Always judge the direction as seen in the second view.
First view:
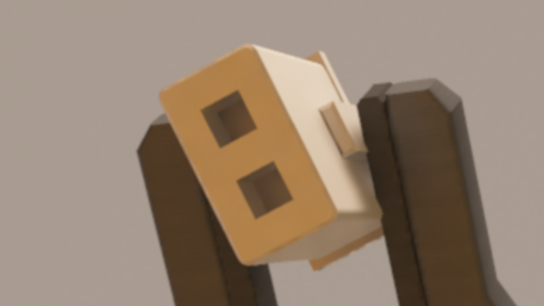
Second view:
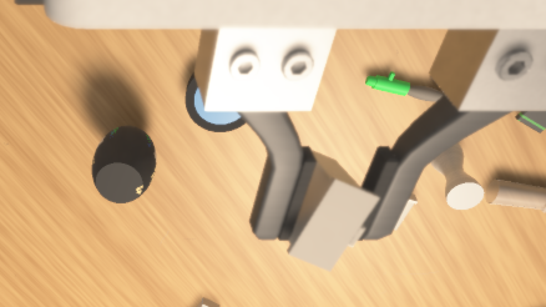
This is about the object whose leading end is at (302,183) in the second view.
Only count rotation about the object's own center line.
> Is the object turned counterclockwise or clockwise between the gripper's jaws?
clockwise
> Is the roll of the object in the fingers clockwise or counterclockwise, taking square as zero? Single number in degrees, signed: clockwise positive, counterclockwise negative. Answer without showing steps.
21
